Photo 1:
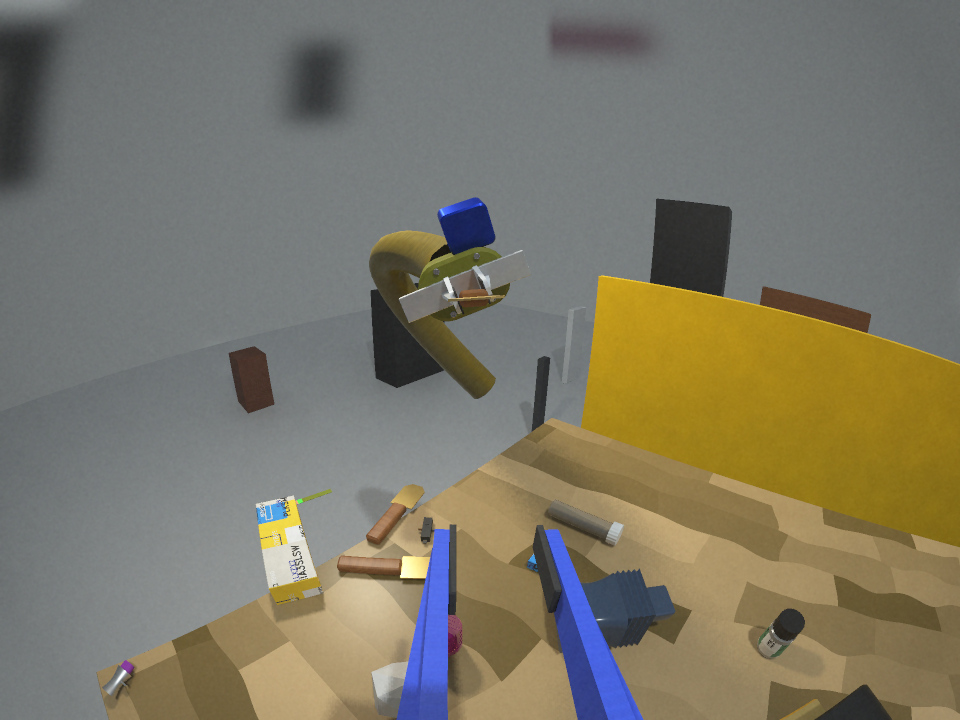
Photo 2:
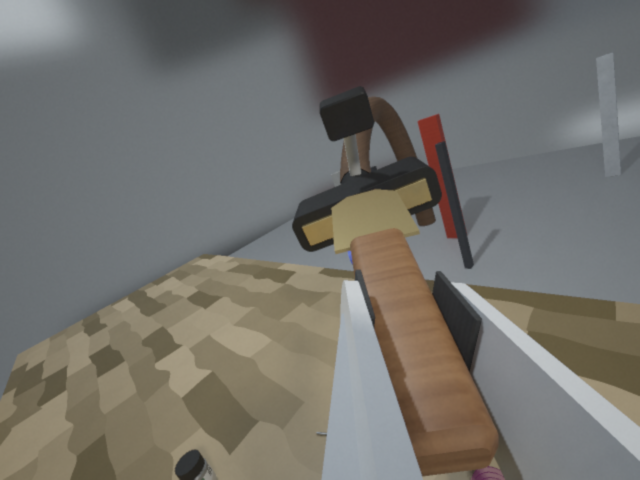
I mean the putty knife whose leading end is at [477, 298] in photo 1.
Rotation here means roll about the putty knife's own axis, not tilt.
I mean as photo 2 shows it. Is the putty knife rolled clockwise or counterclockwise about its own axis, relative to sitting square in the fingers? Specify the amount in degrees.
counterclockwise, 18 deg

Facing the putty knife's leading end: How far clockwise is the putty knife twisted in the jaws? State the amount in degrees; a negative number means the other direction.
18

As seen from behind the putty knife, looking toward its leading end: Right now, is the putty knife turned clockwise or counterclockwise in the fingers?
counterclockwise
